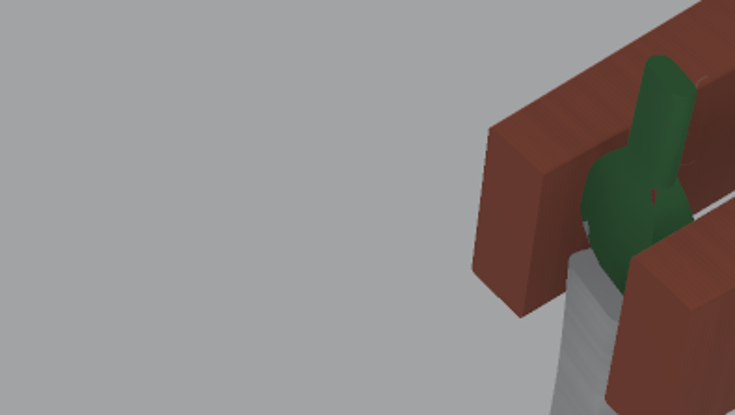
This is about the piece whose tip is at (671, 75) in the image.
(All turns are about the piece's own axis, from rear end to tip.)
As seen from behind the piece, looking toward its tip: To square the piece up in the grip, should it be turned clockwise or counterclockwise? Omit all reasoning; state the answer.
Clockwise

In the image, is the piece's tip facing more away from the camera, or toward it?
Toward
